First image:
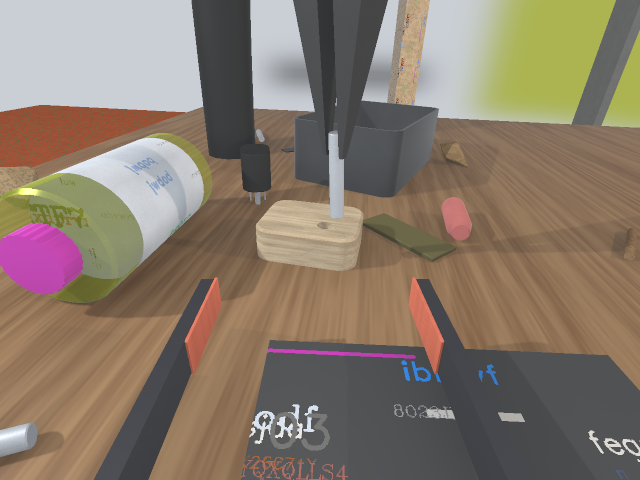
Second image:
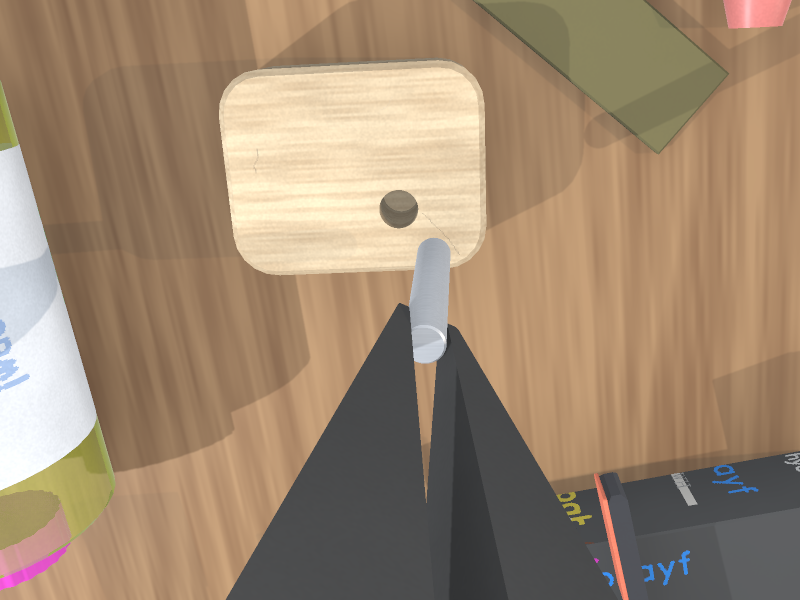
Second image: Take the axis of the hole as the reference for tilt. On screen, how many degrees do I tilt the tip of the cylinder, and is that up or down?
5°, down

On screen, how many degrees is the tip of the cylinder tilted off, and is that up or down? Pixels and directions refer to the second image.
5°, up

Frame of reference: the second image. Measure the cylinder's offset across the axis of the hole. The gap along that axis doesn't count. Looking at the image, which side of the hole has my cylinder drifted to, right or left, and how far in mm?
Right, 9.1 mm

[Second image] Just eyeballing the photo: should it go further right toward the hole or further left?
It should go further left.

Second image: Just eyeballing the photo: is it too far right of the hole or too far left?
It's too far right.

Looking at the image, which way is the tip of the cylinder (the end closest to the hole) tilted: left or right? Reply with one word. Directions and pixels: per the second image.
right

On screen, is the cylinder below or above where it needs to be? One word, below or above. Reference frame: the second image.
below

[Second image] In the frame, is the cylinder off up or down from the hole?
down
